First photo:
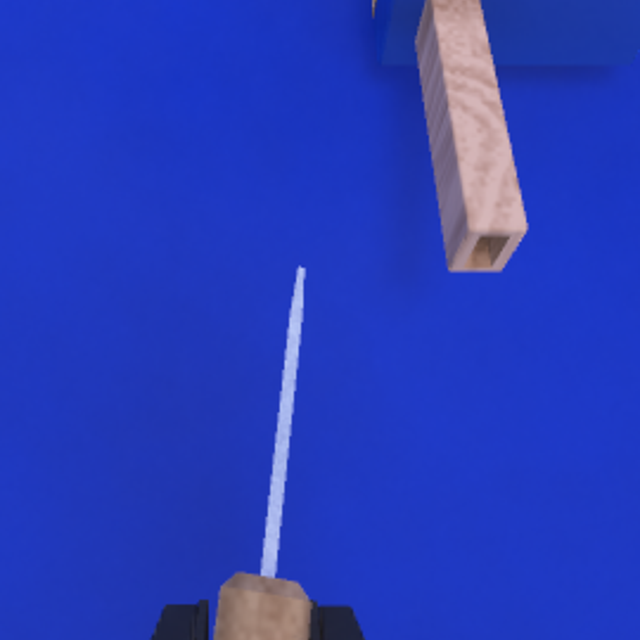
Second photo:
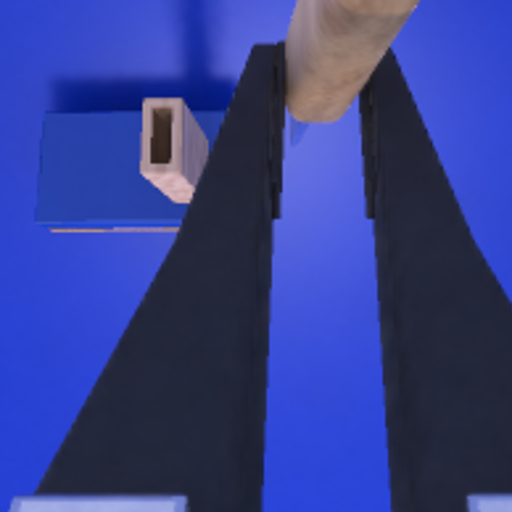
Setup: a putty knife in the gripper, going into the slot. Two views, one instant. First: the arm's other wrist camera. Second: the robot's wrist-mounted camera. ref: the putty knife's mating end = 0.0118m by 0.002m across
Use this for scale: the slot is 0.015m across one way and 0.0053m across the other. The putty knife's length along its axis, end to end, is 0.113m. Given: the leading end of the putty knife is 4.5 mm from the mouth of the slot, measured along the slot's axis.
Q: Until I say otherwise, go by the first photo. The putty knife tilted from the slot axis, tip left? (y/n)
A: No
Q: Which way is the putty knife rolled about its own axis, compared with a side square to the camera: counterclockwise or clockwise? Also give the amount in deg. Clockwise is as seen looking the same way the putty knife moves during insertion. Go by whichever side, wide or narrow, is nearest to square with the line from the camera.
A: 0°
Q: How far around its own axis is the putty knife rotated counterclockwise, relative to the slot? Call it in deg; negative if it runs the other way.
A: 0
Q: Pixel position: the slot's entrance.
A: (486, 252)
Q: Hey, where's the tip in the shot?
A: (300, 278)
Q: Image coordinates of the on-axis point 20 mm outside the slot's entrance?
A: (506, 367)
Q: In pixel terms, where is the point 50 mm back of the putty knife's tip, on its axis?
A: (263, 616)
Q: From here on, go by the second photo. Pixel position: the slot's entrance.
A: (161, 135)
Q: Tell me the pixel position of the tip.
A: (292, 125)
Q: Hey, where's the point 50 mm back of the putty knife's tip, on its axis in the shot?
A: (317, 69)
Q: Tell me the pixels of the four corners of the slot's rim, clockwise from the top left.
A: (152, 106), (172, 106), (170, 164), (149, 164)
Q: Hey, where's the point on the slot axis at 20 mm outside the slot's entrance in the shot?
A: (146, 117)
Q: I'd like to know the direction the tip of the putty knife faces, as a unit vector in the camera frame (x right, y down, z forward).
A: [-0.12, 0.29, 0.95]
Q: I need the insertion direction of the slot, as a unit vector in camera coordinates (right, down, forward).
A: [0.02, 0.28, 0.96]
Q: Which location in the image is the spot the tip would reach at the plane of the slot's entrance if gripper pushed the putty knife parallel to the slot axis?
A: (292, 129)
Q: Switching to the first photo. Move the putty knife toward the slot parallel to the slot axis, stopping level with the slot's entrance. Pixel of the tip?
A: (299, 254)
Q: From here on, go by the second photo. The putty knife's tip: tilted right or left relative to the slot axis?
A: Left
